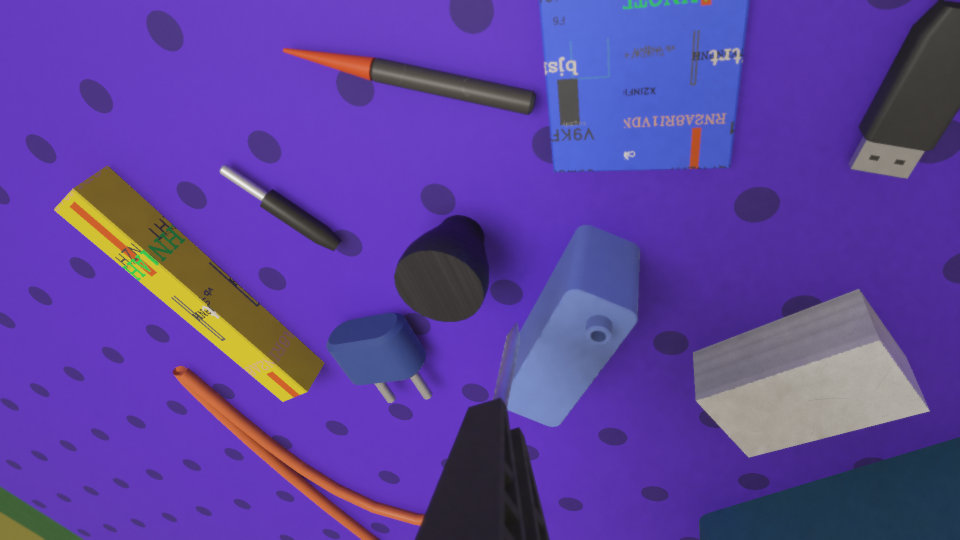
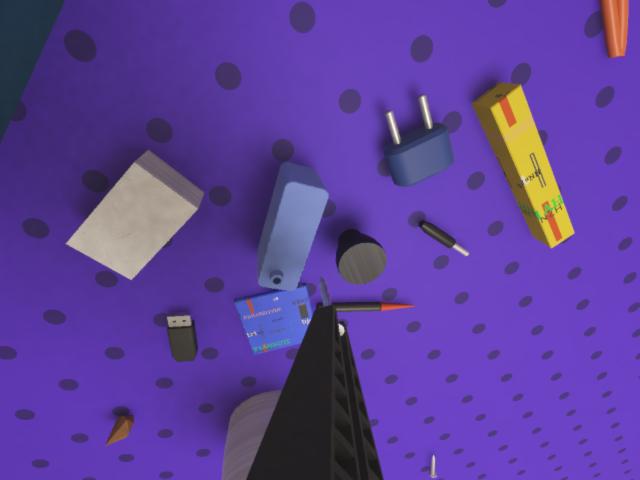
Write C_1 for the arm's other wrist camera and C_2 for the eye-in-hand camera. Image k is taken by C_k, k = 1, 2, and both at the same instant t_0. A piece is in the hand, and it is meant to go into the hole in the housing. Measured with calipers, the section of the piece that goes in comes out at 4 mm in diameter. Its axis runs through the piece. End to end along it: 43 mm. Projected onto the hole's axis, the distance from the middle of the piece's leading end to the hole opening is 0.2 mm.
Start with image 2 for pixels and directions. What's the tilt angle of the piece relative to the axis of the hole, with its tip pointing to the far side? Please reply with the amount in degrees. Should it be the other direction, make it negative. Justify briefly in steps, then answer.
If it were straight, the piece would be seen about 37° from end-on
It's seen about 35° from end-on
Its rear end leans 37 - 35 = 2° to the near side, so its tip points to the far side
So: 2
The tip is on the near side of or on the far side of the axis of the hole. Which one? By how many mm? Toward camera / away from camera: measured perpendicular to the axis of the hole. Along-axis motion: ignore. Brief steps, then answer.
Image 2: tip at [320, 276], hole at [276, 280]
Image 1: tip at [516, 323], hole at [598, 336]
Let g be the gap along the axis, d the offset away from image 2's camera, and s the offset to the right in image 2
s ≈ 23.7 mm
In image 2 it looks 0.5 mm out along the axis: 0.59 g + 0.8 d - 0.09 s = 0.5
In image 1 it looks -0.8 mm out along the axis: 0.7 g - 0.71 d + 0.06 s = -0.8
Solving: g = 0.1 mm, d = 3.2 mm
So: Far side, 3.2 mm
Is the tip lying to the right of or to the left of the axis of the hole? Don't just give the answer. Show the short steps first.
Tip at [320, 276], hole at [276, 280]
Gap along the axis ≈ 0.2 mm
Pushed straight in, it lands at [320, 276]
Its miss has a component of 43.8 px right
Scale that way ≈ 1.85 px/mm
Offset = 43.8 / 1.85 = 23.7 mm
So: Right
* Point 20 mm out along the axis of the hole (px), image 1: [592, 389]
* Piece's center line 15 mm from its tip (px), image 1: [508, 362]
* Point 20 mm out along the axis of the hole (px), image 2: [279, 305]
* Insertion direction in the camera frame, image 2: [-0.17, -0.47, 0.87]
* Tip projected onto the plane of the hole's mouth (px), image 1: [516, 322]
